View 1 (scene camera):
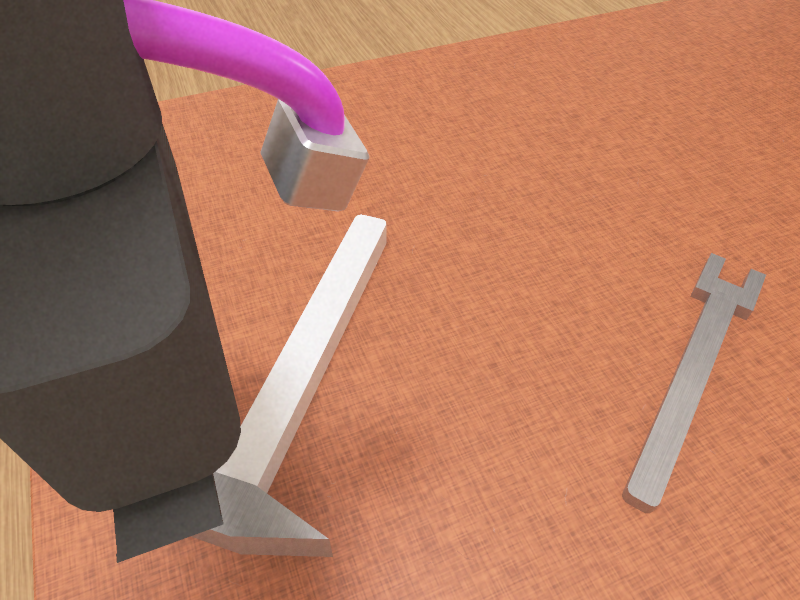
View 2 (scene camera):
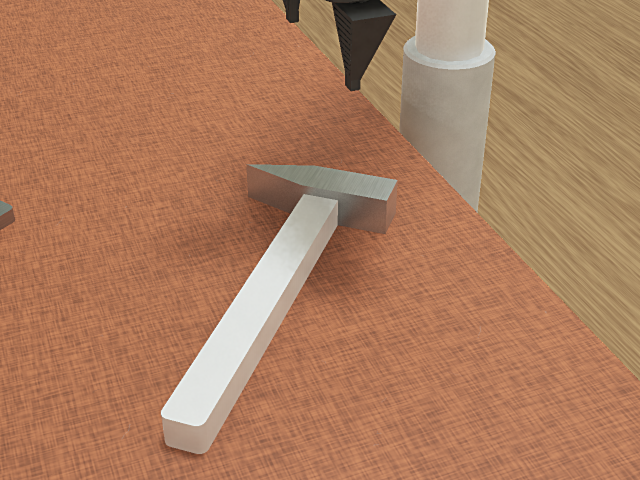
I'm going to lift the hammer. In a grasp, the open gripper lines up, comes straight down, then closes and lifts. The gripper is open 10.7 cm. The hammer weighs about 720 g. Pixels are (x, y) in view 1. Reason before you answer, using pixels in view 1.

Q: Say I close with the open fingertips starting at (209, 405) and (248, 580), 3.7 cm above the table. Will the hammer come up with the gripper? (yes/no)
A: Way in: clear.
Between the pads: nothing. They close 0.7 cm short of it.
Answer: no
